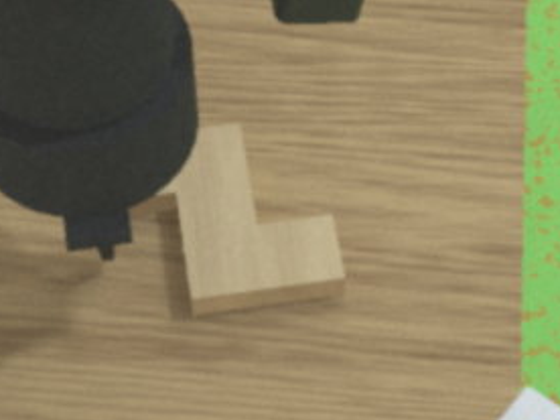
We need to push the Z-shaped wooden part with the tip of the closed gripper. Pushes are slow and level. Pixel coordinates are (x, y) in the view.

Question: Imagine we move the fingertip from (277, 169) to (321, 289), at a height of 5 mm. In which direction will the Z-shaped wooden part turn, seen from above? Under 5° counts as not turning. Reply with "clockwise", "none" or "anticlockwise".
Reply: clockwise
